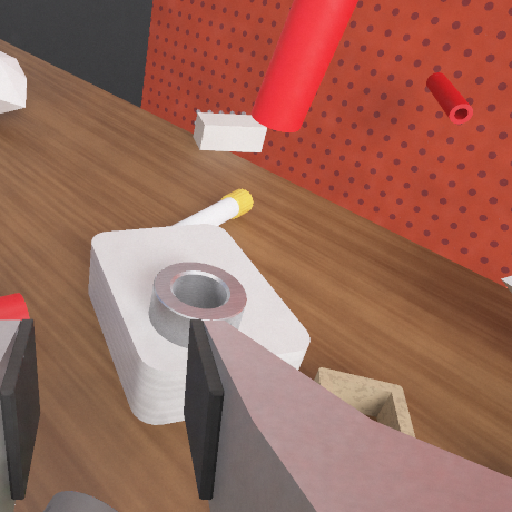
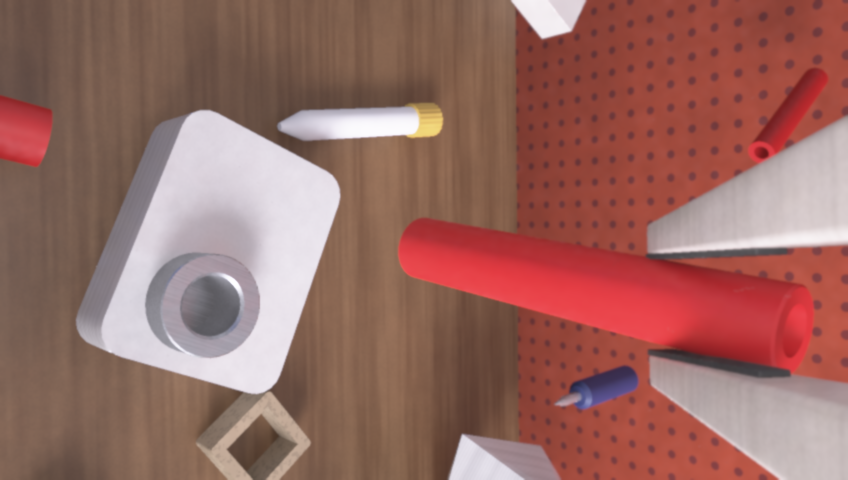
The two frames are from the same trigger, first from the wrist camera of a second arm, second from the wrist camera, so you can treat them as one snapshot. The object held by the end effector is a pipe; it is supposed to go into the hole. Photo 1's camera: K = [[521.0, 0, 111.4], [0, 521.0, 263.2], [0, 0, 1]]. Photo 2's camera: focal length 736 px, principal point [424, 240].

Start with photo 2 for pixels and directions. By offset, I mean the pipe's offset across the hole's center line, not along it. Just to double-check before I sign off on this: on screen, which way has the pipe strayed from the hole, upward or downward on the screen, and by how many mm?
Upward, 21.3 mm
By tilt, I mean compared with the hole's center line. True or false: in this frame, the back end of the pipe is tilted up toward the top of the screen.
False
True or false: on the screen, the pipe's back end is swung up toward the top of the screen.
False
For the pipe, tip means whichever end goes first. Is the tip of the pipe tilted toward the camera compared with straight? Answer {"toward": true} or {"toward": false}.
{"toward": true}
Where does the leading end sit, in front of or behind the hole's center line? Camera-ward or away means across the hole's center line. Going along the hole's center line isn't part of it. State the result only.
behind
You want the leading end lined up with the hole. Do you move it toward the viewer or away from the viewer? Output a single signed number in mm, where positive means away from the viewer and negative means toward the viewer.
-38.2
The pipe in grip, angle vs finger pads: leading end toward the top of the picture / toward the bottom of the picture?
up
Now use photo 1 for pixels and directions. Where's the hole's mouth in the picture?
[200, 288]
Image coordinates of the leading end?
[275, 120]
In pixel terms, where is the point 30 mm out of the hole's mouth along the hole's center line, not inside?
[219, 203]
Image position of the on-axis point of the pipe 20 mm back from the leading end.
[301, 57]
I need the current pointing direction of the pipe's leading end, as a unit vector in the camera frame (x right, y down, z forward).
[-0.18, 0.74, 0.64]
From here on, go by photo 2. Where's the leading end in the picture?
[421, 247]
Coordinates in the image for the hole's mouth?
[213, 306]
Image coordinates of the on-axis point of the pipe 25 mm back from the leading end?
[489, 262]
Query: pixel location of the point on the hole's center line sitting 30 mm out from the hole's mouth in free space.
[264, 316]
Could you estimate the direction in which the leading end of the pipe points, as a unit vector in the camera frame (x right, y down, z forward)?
[-0.66, -0.14, 0.74]
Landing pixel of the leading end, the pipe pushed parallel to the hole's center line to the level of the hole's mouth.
[337, 244]
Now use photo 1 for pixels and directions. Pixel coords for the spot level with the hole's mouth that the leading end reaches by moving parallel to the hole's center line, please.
[246, 228]
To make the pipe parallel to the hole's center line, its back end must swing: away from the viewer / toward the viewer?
away
